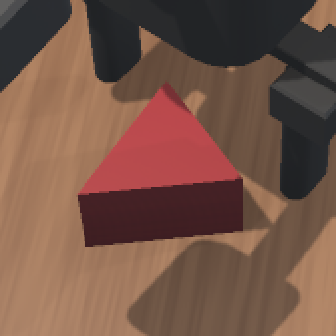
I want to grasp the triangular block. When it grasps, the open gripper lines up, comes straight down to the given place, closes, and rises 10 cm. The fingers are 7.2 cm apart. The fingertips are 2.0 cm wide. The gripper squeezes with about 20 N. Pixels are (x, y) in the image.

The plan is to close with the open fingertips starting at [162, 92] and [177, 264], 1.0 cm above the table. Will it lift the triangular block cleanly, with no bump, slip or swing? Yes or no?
Yes
